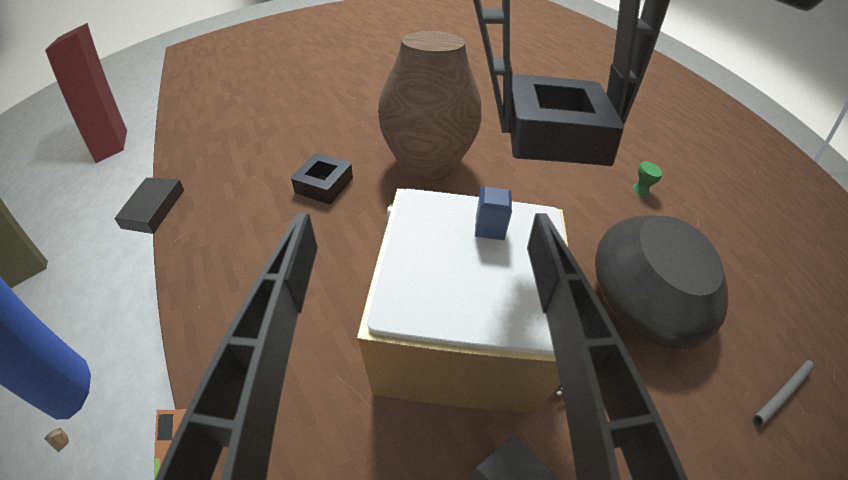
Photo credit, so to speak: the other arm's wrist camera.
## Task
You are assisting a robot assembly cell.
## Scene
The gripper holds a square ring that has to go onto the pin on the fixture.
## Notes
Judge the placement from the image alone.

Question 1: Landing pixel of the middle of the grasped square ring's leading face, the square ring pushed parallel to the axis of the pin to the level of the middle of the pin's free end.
(536, 203)
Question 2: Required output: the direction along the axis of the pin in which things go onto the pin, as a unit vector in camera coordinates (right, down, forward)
[-0.03, 0.66, 0.75]
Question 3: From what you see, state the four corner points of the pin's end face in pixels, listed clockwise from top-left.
(485, 186), (508, 189), (508, 205), (484, 202)
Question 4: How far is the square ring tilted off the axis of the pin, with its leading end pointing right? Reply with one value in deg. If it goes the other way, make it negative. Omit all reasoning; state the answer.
5
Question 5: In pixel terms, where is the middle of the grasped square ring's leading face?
(557, 134)
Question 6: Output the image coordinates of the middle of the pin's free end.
(496, 196)
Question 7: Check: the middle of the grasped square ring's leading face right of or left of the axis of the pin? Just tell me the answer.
right
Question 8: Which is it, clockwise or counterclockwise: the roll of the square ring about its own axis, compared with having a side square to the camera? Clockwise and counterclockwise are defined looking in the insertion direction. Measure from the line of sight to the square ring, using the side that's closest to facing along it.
counterclockwise
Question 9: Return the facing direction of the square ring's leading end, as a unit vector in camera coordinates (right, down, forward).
[0.05, 0.68, 0.74]
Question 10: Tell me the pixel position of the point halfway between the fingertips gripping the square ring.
(559, 125)
